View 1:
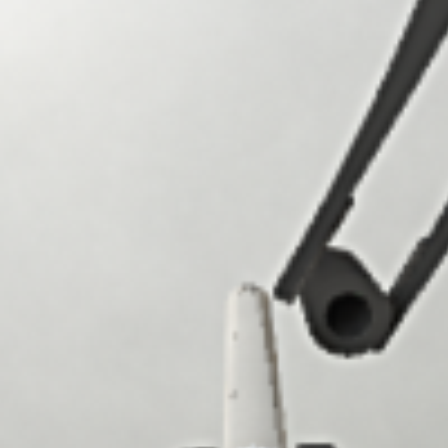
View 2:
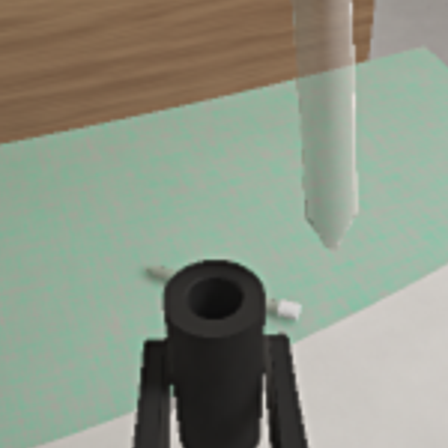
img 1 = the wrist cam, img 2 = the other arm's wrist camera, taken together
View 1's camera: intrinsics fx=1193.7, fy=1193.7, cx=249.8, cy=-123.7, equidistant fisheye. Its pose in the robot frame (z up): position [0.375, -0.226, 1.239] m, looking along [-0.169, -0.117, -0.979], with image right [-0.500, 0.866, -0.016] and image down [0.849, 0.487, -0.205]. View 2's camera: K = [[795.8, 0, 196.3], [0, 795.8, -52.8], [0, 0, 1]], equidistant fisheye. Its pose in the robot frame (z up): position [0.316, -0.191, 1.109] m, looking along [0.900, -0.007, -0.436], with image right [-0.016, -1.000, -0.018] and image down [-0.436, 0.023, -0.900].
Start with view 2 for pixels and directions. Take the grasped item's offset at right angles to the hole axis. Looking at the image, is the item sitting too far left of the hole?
No

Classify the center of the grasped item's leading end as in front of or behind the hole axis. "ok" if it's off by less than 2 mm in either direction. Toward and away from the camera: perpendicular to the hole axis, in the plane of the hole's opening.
behind

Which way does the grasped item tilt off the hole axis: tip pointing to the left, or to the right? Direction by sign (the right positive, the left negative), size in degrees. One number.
5

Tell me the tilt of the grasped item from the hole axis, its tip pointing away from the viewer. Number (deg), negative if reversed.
-5

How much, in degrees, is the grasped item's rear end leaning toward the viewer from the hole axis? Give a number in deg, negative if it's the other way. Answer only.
-5

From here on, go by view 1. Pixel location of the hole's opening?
[348, 316]

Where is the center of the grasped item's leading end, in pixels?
[248, 294]

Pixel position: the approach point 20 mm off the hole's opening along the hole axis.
[358, 335]

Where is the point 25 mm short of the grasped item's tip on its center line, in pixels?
[250, 334]

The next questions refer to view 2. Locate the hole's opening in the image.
[214, 296]

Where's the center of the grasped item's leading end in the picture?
[331, 245]

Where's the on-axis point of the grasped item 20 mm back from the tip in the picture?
[328, 148]

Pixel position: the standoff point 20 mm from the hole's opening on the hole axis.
[210, 211]

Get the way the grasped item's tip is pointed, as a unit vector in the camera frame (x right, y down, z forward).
[0.11, 0.93, 0.34]

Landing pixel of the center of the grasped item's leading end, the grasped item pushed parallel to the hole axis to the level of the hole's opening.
[329, 265]

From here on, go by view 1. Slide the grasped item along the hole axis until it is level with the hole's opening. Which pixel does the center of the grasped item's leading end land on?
[248, 290]
